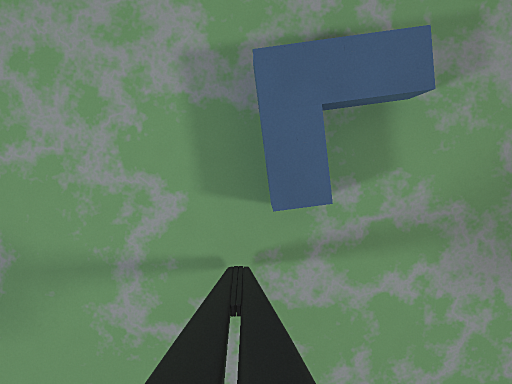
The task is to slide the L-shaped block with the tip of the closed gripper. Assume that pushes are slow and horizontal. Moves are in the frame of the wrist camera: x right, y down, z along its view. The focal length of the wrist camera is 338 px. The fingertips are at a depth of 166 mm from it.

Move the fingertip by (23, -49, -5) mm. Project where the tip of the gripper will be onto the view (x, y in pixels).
(287, 169)

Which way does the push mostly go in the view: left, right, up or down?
up

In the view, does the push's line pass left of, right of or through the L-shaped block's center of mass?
Through it

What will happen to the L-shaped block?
It slides along with almost no turn.
